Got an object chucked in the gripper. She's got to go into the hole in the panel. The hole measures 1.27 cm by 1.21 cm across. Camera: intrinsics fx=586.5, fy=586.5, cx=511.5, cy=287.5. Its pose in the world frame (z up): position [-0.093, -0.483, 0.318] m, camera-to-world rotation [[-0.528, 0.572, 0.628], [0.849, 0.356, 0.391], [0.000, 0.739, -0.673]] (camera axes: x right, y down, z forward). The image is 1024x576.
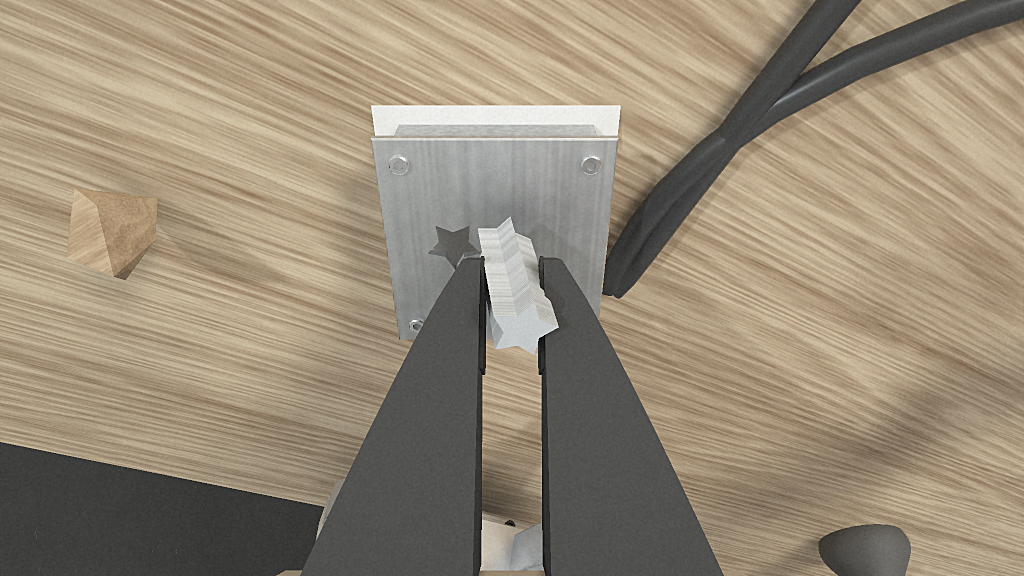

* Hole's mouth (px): (453, 246)
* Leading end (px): (501, 241)
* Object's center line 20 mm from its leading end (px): (515, 296)
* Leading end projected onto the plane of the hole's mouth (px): (502, 220)

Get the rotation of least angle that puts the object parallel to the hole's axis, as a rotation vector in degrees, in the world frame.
[7, 4, 2]

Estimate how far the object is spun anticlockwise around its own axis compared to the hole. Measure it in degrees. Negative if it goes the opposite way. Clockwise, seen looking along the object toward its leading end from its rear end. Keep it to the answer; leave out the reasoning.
+18.8

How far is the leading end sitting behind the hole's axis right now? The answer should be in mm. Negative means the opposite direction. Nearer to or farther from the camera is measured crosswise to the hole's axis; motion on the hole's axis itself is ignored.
-8.1

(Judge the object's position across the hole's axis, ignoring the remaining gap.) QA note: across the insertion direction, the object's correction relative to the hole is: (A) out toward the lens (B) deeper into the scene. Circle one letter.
B

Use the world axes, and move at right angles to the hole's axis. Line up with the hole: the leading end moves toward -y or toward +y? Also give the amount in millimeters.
6.2 mm -y

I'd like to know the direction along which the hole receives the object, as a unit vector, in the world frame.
[0.19, 0.12, -0.97]

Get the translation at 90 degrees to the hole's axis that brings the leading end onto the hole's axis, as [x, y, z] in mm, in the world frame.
[11.6, -6.2, 1.5]
